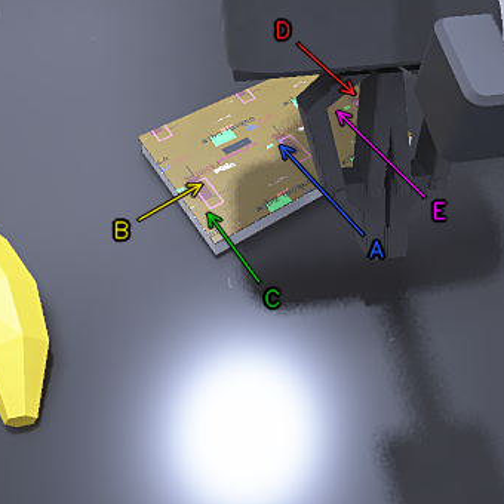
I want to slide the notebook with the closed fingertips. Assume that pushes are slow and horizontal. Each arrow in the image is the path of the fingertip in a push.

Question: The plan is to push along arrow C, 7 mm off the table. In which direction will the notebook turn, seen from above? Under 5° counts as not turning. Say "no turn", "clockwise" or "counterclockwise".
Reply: clockwise
